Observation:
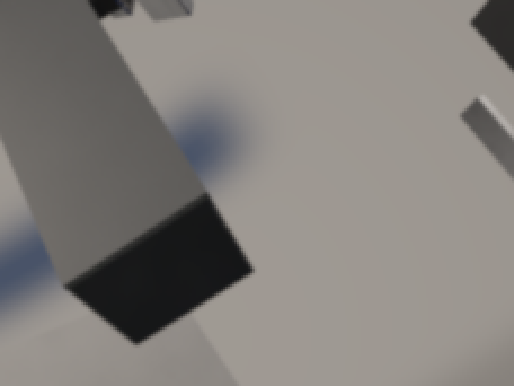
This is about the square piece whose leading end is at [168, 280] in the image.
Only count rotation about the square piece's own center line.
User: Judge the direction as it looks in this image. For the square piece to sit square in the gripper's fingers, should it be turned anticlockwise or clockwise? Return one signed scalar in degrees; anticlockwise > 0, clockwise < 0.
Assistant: 10
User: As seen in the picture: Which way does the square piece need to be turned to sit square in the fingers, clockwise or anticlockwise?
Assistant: anticlockwise
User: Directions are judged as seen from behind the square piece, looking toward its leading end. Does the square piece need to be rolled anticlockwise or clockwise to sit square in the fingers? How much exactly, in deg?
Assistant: clockwise, 10°
